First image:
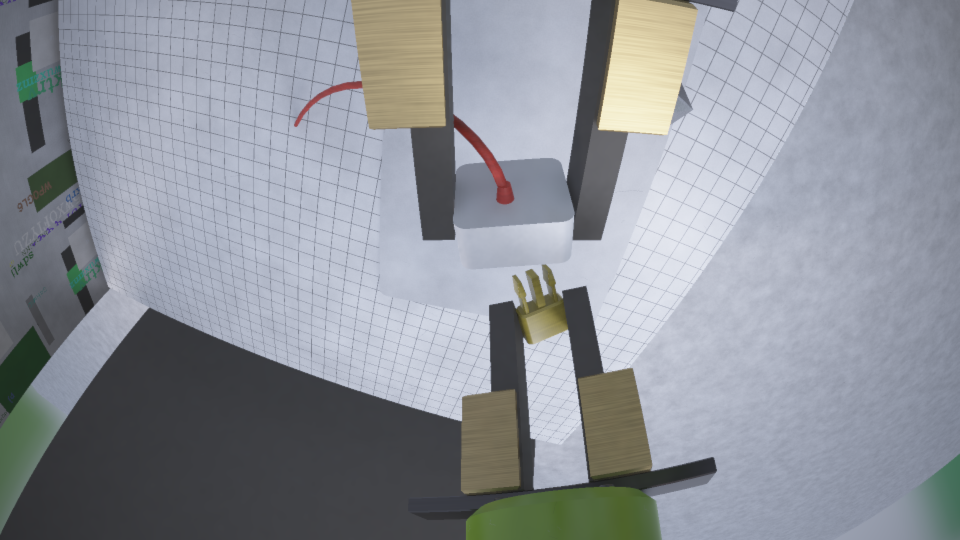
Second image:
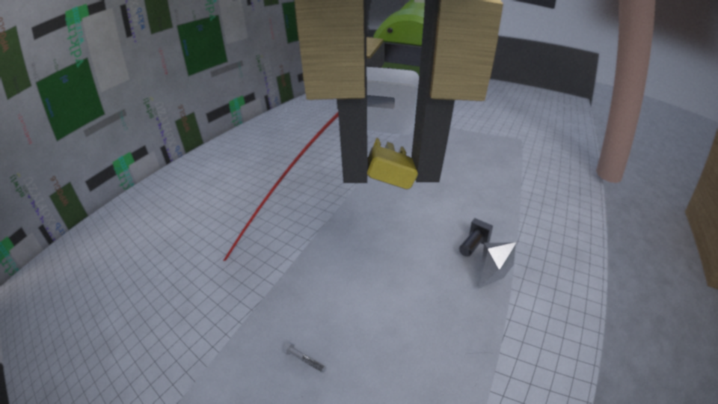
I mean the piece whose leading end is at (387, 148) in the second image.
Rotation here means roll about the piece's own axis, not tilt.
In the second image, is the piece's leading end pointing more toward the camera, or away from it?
away
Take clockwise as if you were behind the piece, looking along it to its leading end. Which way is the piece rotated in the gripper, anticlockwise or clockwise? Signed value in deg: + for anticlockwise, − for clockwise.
-20.0
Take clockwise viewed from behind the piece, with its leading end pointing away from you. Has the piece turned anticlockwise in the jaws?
no
